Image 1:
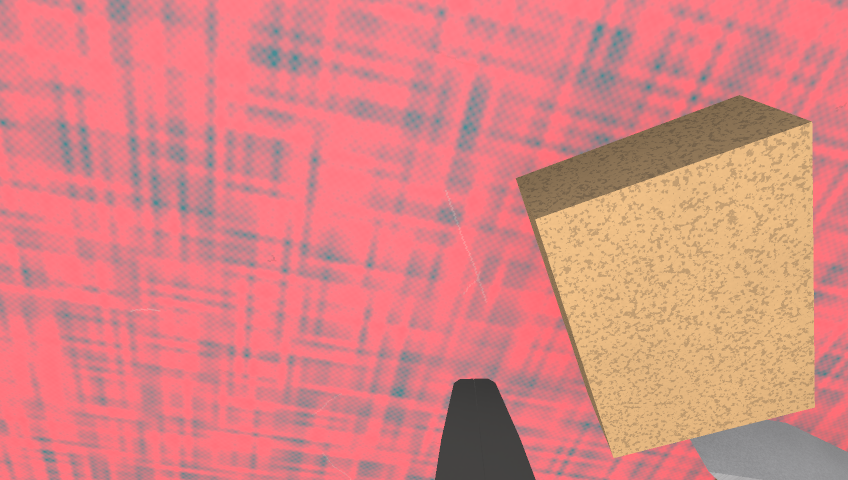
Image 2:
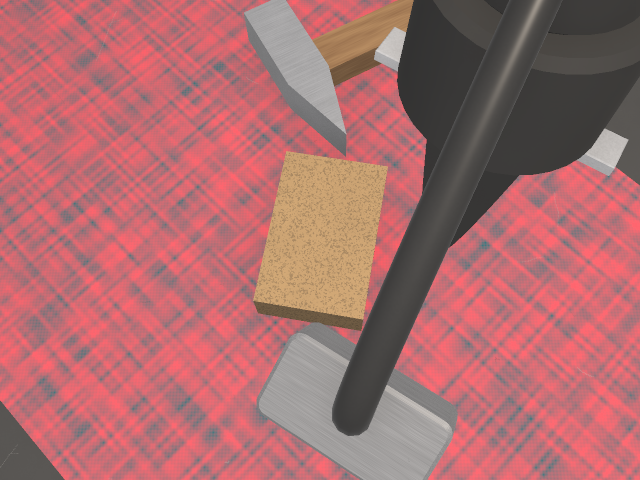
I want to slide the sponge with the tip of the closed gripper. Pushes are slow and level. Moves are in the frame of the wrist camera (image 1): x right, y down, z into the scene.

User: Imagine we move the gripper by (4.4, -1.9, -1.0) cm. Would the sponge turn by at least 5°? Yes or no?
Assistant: No

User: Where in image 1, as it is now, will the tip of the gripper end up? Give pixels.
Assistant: (635, 325)

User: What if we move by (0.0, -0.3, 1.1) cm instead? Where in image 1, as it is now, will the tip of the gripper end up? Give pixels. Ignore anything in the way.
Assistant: (469, 362)
